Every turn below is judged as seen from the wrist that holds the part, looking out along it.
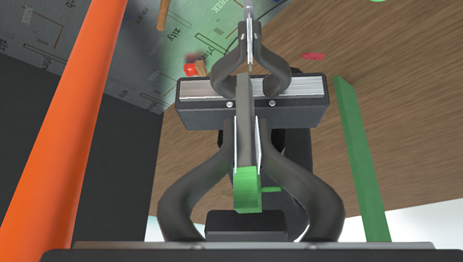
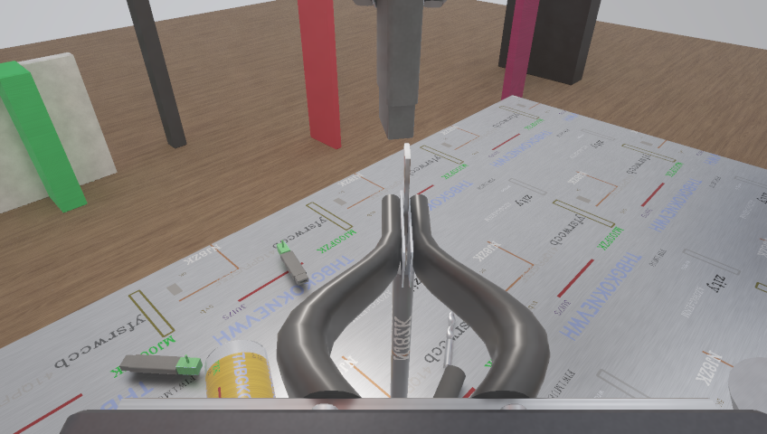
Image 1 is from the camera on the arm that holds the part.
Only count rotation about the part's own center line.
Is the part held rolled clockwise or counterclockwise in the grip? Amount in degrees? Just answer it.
14° counterclockwise
